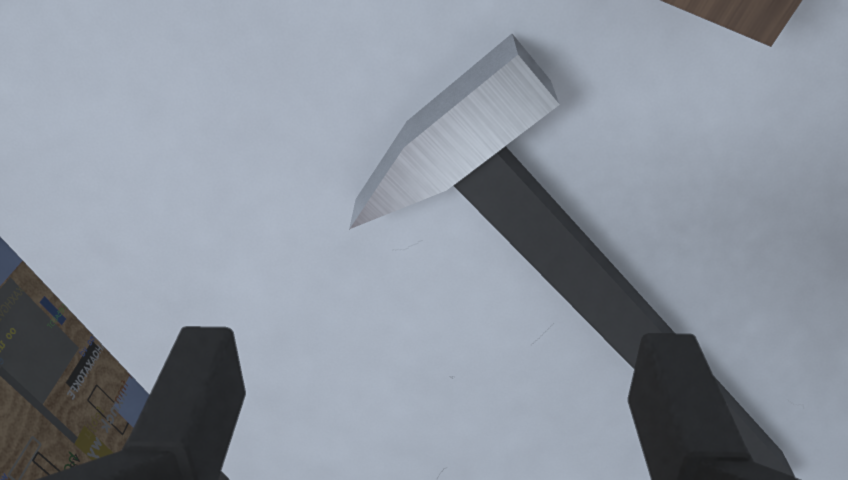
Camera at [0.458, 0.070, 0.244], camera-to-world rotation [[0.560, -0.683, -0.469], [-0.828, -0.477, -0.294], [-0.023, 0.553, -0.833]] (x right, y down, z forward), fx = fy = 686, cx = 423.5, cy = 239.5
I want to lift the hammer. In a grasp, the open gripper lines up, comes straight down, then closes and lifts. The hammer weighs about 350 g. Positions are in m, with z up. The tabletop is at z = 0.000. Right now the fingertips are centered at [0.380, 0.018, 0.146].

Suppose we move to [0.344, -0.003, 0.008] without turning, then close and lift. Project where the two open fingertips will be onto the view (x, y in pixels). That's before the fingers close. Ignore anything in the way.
[333, 194] and [526, 196]

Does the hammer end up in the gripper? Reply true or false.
false

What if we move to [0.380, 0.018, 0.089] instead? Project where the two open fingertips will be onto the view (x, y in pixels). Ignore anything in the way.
[293, 210] and [583, 213]
